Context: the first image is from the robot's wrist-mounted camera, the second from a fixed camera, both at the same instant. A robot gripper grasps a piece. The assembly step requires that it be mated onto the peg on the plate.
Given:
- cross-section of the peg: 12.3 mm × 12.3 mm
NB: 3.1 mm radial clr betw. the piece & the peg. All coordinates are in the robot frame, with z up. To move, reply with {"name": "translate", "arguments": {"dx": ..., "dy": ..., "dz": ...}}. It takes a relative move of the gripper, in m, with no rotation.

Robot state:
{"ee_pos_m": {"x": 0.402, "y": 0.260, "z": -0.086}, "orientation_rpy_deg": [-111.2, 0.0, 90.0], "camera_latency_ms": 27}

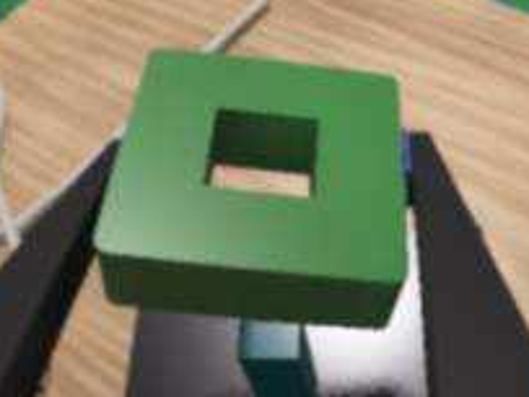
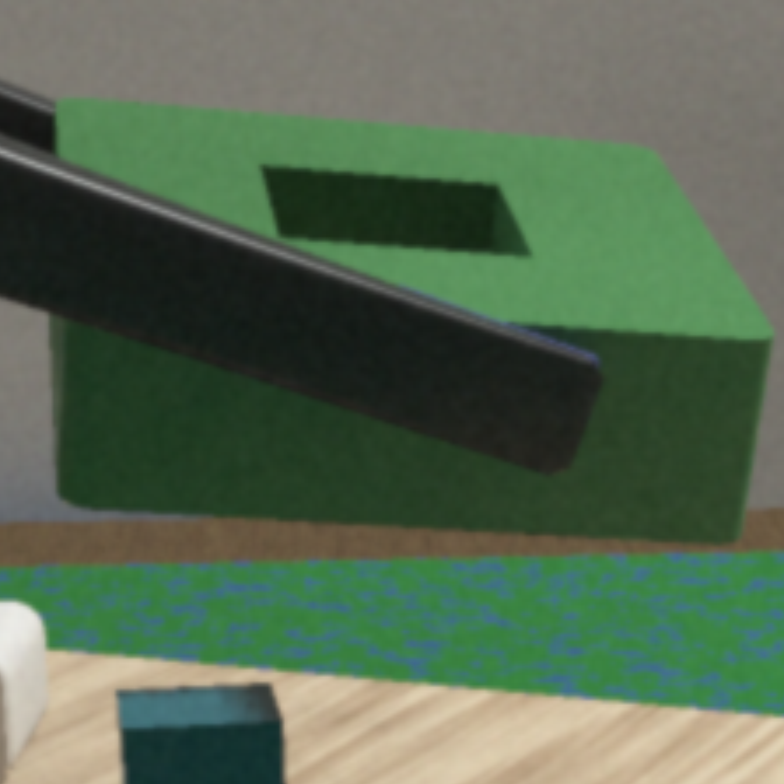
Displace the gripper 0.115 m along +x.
{"name": "translate", "arguments": {"dx": 0.115, "dy": 0.000, "dz": 0.000}}
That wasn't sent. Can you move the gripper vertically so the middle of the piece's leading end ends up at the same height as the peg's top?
{"name": "translate", "arguments": {"dx": 0.000, "dy": 0.000, "dz": -0.023}}
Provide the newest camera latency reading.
27 ms
